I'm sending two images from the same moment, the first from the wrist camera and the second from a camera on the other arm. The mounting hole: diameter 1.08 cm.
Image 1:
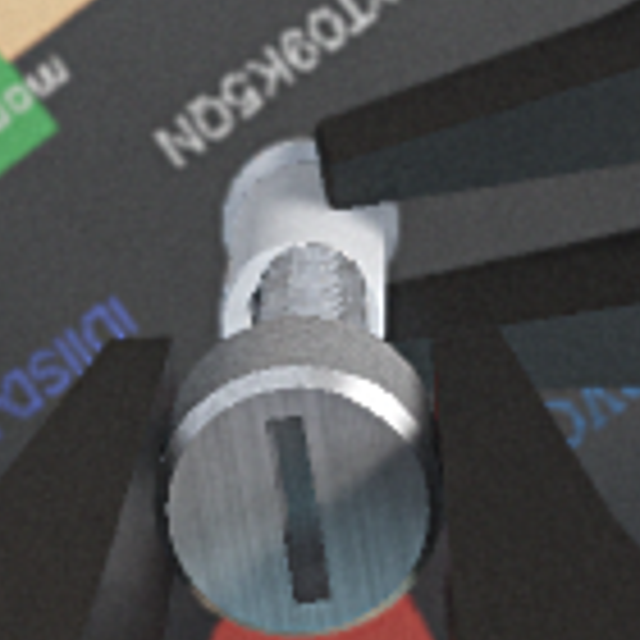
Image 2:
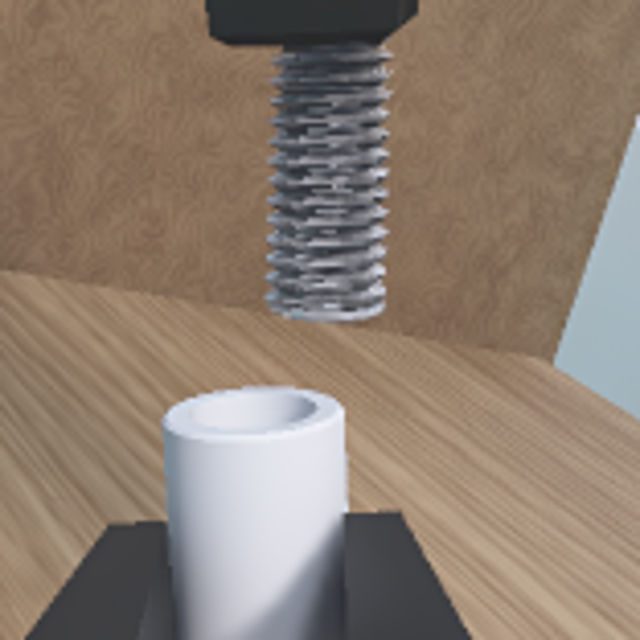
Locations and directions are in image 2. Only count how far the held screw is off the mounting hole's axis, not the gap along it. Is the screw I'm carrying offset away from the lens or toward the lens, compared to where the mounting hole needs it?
It's offset toward the lens.
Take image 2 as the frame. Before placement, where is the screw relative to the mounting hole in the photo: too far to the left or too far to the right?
It's too far to the right.
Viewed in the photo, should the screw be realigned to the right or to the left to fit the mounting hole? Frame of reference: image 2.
Left
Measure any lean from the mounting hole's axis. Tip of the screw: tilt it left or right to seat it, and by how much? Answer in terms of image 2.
Right by 4°
